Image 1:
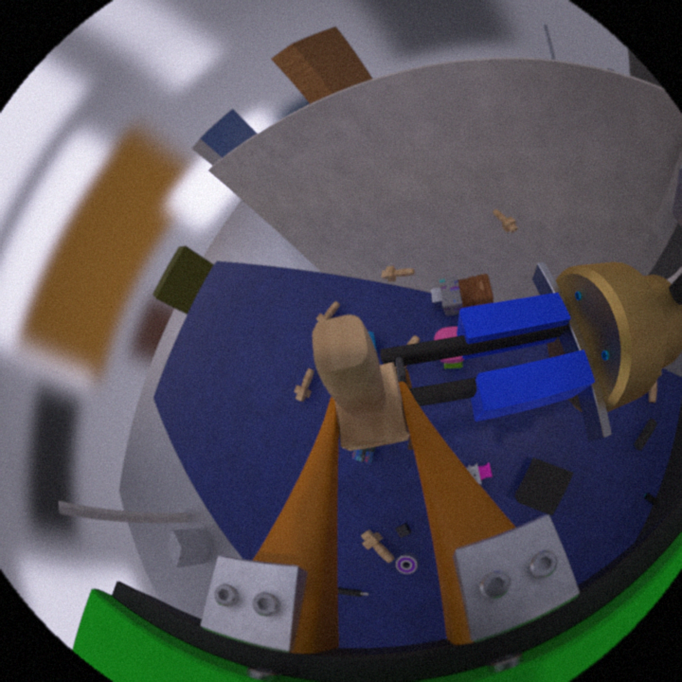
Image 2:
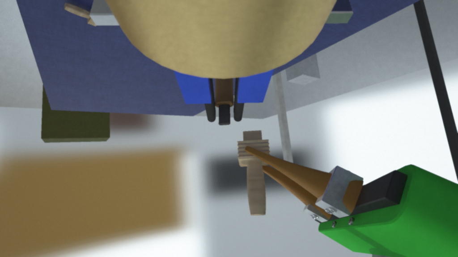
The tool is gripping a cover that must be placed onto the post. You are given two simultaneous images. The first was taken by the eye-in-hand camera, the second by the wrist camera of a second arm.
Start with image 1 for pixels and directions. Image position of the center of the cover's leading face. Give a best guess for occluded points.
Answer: [376, 419]
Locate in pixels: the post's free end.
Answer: [400, 365]
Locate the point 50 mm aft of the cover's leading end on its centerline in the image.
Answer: [355, 375]
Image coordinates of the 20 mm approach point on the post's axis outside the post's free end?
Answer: [399, 344]
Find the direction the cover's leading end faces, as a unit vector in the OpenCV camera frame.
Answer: [0.22, 0.49, 0.85]
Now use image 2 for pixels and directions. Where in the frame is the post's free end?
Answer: [224, 124]
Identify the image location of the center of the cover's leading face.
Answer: [252, 132]
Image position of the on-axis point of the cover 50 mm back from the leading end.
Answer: [256, 191]
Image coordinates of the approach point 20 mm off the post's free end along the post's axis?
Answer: [224, 147]
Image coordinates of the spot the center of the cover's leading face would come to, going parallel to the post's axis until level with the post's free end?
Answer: [251, 131]
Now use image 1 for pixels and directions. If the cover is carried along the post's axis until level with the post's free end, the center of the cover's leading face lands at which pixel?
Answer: [376, 420]
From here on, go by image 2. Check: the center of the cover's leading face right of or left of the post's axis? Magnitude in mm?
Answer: right, 23.0 mm
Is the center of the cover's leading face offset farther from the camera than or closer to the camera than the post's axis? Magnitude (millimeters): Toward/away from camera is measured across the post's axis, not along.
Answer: farther, 14.1 mm
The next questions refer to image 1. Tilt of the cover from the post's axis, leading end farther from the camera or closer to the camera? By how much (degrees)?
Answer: 0 degrees
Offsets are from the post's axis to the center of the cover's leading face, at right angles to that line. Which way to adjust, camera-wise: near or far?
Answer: Far.
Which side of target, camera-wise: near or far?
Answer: Near.
